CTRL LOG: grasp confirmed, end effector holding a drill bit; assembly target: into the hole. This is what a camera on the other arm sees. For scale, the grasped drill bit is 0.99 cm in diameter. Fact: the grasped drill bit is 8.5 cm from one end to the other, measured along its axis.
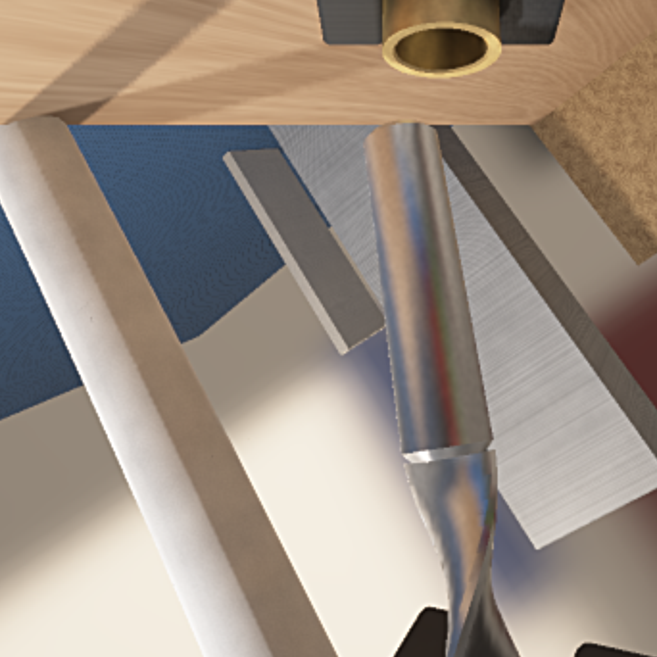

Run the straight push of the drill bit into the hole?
Not yet. Swing the drill bit's tail end 8.3 degrees left and 5.0 degrees to the far side, pivoting on its leading end. Shift the drill bit 5.7 mm right and 4.3 mm to the near side. Then guide it straight in.
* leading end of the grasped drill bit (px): (399, 133)
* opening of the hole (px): (441, 52)
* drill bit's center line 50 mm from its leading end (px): (469, 591)
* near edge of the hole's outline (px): (442, 29)
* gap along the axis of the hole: 9.8 mm
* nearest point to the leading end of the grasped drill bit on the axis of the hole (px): (443, 121)
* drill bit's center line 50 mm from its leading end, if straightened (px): (397, 586)
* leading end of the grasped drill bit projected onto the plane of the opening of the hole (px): (399, 67)
